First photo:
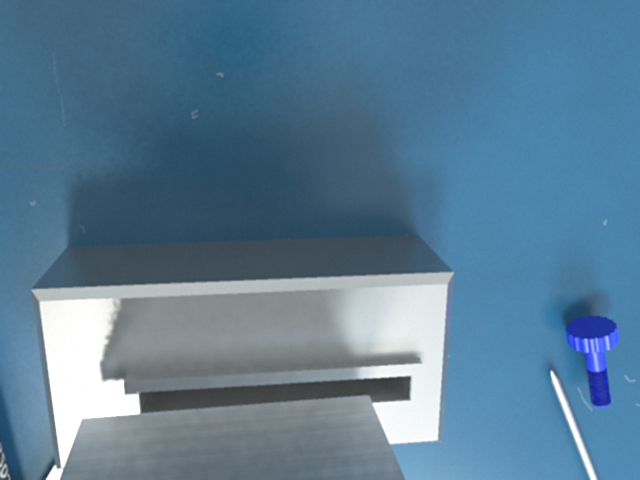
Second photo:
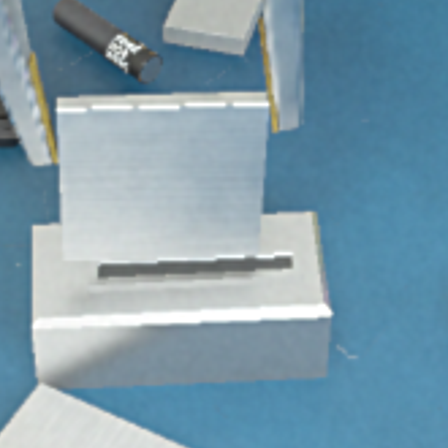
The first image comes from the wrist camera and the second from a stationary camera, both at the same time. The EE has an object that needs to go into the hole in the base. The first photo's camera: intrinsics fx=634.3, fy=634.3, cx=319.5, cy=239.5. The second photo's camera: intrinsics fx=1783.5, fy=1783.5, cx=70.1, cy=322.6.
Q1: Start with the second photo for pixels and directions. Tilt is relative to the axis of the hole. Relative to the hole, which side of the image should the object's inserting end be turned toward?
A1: Right

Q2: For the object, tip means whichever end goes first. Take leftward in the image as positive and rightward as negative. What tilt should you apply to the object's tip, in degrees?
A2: -2°

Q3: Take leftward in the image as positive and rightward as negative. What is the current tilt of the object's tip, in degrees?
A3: 2°

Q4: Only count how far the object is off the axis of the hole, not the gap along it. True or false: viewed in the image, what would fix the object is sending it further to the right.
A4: True
